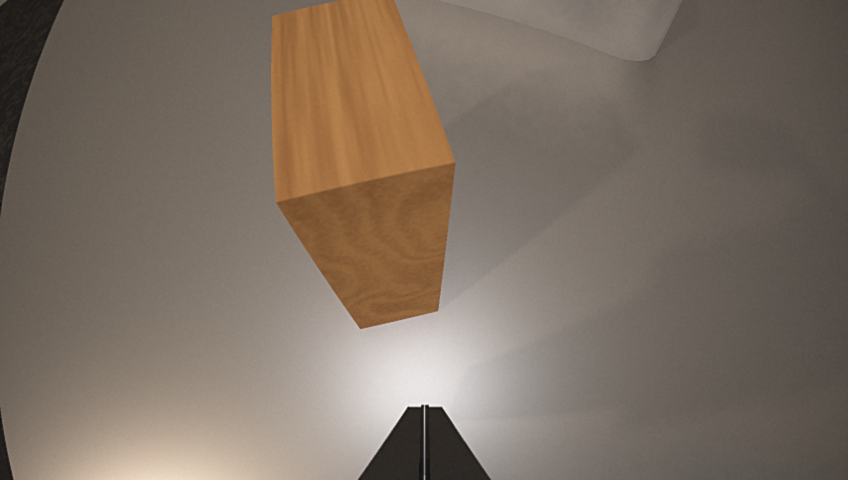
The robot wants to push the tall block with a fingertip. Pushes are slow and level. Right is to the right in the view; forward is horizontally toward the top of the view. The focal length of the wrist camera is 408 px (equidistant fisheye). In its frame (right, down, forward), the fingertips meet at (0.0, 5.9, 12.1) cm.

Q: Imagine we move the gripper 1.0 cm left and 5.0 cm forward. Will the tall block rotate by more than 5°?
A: No
